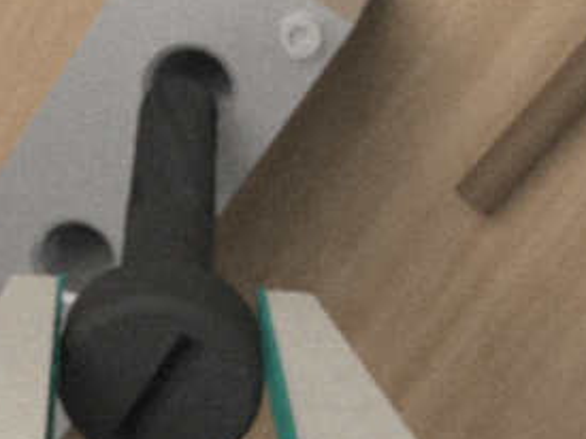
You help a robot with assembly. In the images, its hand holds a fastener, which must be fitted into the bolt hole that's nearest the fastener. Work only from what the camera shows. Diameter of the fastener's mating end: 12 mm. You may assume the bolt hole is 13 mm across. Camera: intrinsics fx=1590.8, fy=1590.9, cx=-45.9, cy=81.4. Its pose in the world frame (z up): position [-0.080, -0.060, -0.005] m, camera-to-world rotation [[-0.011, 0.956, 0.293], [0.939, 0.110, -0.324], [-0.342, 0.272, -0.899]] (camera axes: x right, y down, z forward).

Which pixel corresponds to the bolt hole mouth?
(189, 90)

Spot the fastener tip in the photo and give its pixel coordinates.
(178, 111)

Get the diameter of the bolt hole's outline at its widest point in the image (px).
84 px

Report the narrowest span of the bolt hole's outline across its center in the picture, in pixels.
78 px

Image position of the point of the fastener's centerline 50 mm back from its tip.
(166, 278)

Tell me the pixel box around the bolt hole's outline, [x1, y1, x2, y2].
[149, 50, 231, 130]

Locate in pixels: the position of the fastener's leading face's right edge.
(216, 112)

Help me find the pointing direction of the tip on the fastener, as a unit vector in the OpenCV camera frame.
[0.16, -0.39, 0.91]

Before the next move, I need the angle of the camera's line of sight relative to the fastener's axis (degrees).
24°

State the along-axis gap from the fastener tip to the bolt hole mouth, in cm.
0.79 cm

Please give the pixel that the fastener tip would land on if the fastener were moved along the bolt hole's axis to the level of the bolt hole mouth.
(189, 96)

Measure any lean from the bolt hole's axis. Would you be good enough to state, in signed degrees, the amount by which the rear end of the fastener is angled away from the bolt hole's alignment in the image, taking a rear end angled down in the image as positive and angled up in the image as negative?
+7°

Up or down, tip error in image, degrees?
Up 7°

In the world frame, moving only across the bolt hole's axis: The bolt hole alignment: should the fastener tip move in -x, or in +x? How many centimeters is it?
-x, 0.10 cm

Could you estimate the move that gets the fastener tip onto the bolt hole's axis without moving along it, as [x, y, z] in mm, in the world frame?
[-1.0, 0.0, 0.0]

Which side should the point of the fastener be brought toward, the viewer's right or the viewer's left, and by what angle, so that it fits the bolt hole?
The viewer's right, 11°

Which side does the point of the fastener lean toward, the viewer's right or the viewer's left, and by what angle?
The viewer's left, 11°

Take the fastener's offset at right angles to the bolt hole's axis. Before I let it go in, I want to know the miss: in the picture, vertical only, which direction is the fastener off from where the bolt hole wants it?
Down

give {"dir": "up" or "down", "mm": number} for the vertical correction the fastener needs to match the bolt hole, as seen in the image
{"dir": "up", "mm": 1.0}

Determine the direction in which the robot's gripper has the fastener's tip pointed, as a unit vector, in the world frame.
[-0.11, -0.19, -0.98]

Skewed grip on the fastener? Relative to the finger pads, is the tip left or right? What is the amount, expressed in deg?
Right, 4°
